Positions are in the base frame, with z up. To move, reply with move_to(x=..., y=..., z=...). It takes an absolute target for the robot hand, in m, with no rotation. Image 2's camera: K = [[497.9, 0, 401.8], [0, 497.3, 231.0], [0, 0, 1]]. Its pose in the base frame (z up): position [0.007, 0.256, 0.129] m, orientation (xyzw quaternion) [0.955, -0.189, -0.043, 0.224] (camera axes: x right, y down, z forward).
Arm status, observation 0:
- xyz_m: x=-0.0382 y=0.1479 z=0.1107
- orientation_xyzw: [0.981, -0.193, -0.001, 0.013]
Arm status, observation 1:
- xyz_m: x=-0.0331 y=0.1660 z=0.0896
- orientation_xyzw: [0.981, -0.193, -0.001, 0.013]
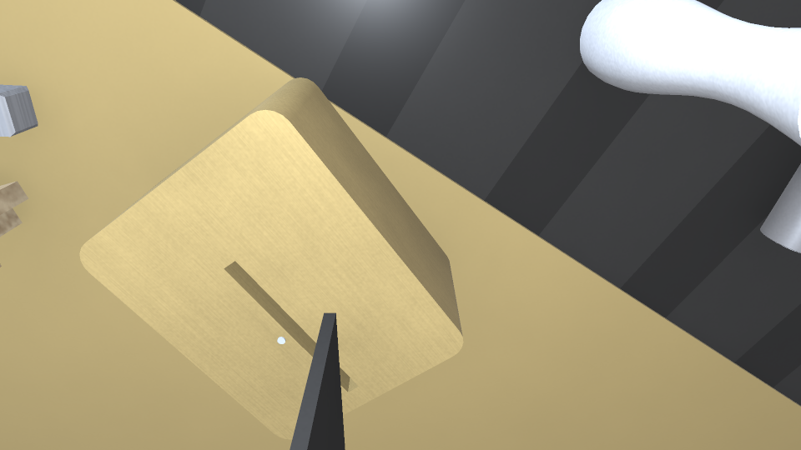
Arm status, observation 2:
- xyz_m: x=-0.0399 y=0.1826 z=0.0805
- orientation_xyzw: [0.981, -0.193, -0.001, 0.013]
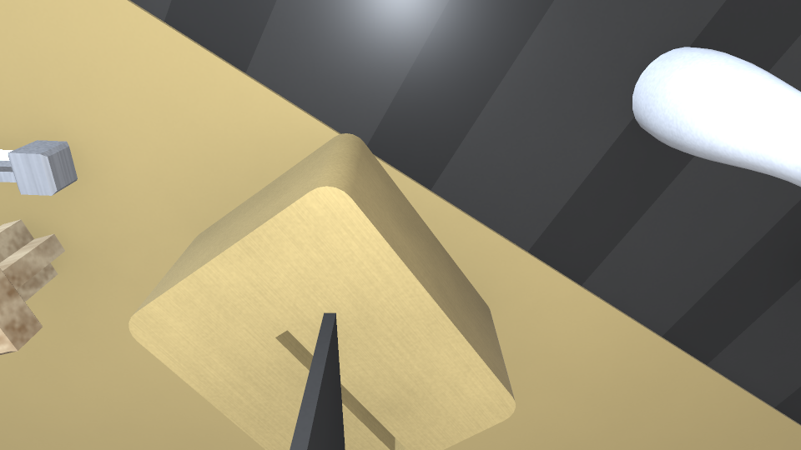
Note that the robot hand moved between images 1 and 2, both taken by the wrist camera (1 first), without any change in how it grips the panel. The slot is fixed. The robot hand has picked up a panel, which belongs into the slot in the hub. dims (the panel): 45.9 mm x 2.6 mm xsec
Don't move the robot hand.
move_to(x=-0.0399, y=0.1826, z=0.0805)
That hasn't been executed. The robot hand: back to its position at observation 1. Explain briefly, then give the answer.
Now at x=-0.0399 y=0.1826 z=0.0805
Move by x=0.0068 y=-0.0166 z=0.0091
x: -0.0399 + 0.0068 = -0.0331
y: 0.1826 - 0.0166 = 0.1660
z: 0.0805 + 0.0091 = 0.0896
Answer: move_to(x=-0.0331, y=0.1660, z=0.0896)
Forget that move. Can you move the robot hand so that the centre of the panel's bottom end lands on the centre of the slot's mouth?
move_to(x=-0.0393, y=0.1791, z=0.0786)
